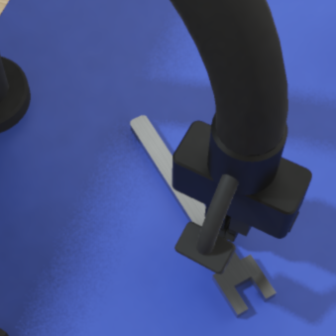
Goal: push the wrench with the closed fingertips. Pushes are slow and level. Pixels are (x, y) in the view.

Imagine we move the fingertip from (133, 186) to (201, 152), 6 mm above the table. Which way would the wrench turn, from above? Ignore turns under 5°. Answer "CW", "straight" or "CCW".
CW
